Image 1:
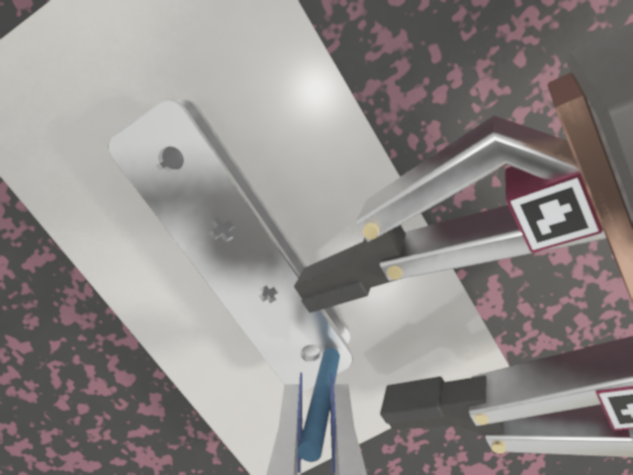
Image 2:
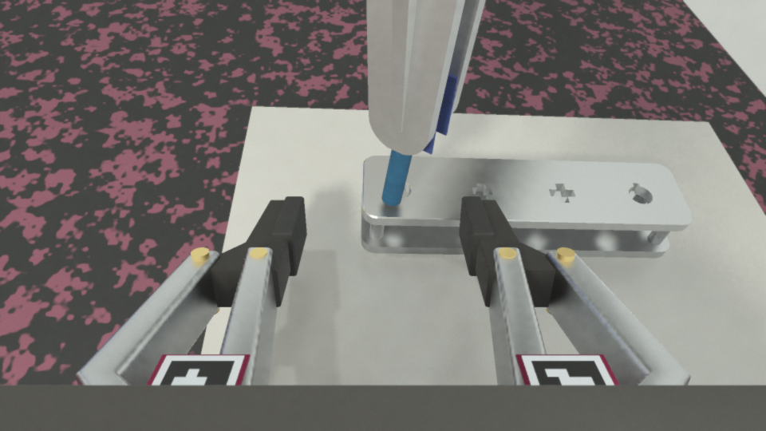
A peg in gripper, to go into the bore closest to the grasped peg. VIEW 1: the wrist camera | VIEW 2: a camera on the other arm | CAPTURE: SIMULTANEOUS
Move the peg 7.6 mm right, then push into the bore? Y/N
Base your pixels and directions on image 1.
No. That move goes the wrong way. Tilt the peg's back end 8° right, pivoting on its leading end. Move the peg 7.6 mm left. Then push it straight in.
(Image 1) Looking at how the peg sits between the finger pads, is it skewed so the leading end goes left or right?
Right
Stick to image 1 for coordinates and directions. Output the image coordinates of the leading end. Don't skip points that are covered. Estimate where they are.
[331, 355]
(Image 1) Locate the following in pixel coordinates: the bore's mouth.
[310, 353]
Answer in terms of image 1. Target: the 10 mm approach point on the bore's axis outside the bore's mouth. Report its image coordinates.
[310, 368]
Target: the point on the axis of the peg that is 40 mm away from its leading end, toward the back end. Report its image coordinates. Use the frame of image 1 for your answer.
[315, 428]
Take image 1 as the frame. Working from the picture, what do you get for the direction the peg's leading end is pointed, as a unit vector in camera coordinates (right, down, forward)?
[0.15, -0.28, 0.95]
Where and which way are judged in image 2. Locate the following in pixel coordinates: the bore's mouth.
[400, 188]
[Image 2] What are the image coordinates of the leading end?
[391, 199]
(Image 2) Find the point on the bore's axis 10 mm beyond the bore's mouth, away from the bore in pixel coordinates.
[403, 169]
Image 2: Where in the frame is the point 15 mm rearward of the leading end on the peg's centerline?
[399, 164]
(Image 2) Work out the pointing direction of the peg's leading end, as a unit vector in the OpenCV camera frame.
[-0.15, 0.70, 0.70]
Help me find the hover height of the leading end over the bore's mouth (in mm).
2.4 mm
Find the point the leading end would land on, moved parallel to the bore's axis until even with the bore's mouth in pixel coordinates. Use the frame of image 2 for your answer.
[390, 203]
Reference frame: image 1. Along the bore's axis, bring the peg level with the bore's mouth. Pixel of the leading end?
[331, 352]
